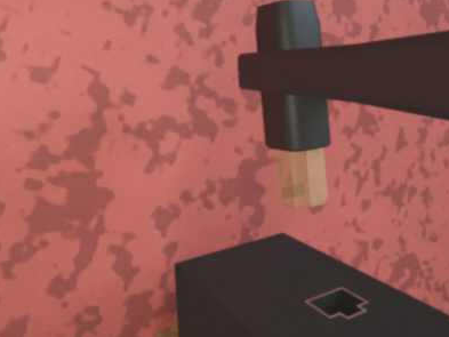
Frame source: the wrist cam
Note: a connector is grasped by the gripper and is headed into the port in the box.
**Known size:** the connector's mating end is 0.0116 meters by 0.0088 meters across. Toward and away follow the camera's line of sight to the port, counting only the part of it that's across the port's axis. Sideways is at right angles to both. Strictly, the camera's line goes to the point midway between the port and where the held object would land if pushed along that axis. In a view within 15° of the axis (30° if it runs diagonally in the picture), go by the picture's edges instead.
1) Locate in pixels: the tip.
(302, 201)
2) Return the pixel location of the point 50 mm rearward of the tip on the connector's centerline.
(286, 19)
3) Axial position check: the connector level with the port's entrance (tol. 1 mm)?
no
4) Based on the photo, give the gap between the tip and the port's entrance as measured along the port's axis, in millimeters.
23 mm
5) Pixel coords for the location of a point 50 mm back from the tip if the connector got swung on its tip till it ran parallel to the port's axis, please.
(293, 17)
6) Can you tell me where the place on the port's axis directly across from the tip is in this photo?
(331, 211)
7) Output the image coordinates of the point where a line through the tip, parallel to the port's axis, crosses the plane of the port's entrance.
(307, 285)
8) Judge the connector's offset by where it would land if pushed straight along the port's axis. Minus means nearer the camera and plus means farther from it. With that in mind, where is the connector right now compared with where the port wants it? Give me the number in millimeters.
+6 mm
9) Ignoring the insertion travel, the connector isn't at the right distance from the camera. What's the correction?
Bring it closer to the camera.
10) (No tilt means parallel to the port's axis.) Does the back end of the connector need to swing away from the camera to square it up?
No
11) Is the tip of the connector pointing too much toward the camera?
Yes
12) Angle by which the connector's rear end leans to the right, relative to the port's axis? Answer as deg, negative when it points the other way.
-2
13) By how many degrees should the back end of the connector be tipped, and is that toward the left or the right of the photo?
2°, toward the right.
